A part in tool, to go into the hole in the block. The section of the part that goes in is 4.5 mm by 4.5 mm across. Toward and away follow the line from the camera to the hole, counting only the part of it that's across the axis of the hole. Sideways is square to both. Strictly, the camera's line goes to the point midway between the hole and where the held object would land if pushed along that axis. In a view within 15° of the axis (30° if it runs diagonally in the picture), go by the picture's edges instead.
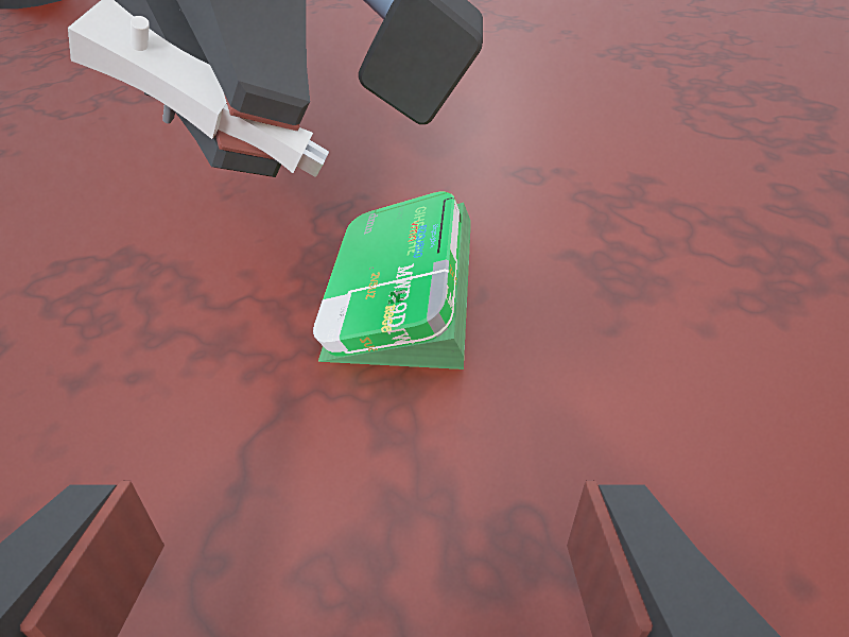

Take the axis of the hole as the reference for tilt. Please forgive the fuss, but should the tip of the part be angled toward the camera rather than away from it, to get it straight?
No
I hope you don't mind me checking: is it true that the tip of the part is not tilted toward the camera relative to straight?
No
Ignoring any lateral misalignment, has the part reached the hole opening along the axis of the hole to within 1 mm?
No
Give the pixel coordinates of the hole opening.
[396, 296]
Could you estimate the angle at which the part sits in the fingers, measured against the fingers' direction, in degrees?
58
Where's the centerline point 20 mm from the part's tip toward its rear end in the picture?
[234, 113]
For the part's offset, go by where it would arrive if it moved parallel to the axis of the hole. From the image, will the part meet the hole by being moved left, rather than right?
Yes
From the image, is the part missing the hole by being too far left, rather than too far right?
No
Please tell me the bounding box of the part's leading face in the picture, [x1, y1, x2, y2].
[316, 153, 328, 176]
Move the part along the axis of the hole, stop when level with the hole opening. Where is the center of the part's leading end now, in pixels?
[397, 288]
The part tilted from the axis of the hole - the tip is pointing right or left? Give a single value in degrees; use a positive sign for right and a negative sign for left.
30
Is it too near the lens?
No
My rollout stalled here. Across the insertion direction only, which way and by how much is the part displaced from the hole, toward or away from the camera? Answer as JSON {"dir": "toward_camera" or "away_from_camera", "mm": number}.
{"dir": "away_from_camera", "mm": 2.8}
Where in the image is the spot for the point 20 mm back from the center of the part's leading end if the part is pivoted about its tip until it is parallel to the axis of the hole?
[268, 76]
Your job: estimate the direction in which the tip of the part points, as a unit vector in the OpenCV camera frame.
[0.83, 0.41, 0.37]
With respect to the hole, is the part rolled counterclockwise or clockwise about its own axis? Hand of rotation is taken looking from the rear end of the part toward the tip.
Clockwise
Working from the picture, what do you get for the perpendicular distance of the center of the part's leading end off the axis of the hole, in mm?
3.1
